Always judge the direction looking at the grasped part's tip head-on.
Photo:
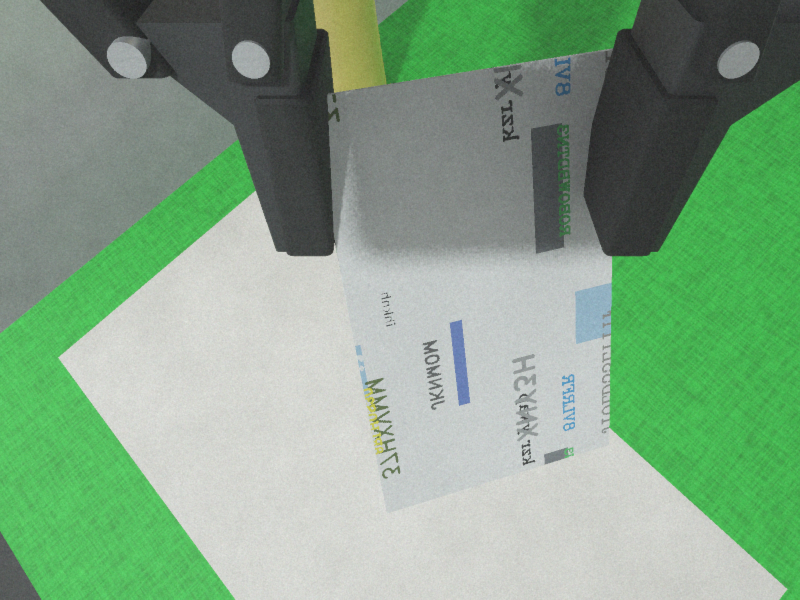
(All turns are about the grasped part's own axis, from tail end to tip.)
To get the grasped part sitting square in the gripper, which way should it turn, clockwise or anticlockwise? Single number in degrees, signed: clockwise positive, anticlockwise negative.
-15
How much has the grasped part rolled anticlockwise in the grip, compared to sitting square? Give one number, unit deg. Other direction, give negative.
-15
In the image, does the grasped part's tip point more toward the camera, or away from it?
away
